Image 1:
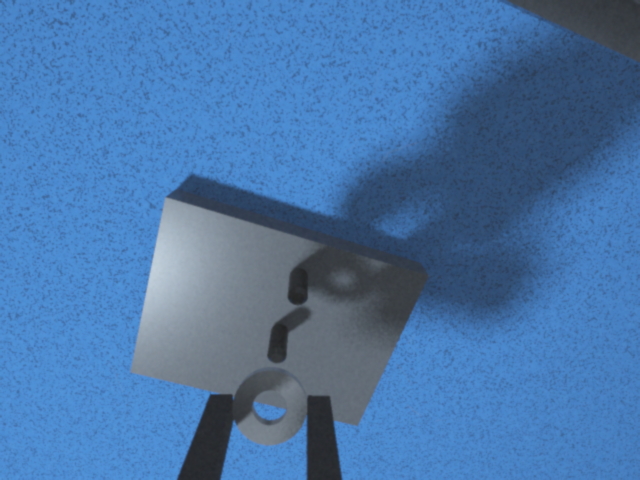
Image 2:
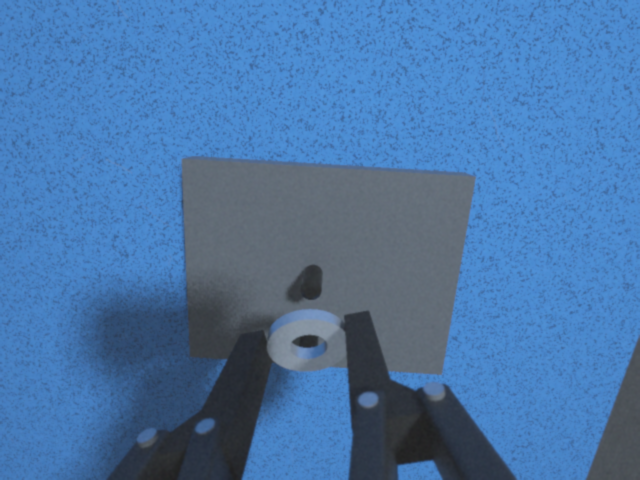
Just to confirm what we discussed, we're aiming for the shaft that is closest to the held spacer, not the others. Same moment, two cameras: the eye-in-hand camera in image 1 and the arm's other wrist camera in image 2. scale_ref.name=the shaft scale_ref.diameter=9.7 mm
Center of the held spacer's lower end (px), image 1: (270, 402)
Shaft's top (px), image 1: (276, 358)
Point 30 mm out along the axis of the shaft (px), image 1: (271, 403)
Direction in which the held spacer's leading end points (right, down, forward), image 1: [-0.03, 0.01, 1.00]
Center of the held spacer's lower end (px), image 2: (308, 336)
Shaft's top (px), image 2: (310, 292)
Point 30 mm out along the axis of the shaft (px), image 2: (306, 325)
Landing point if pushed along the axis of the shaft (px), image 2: (312, 298)
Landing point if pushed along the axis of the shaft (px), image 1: (276, 352)
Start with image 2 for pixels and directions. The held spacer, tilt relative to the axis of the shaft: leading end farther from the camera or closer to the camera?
Closer
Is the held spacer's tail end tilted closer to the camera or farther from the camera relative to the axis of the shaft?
Farther
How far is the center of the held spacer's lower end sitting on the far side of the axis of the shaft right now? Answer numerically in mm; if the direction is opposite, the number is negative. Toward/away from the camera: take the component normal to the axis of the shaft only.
2.8
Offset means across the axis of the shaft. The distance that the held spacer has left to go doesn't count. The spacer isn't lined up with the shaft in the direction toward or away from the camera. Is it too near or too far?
Too far
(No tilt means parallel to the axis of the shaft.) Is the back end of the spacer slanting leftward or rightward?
It slants rightward.
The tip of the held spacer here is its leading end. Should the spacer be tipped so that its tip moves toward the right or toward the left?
Its tip should move toward the right.
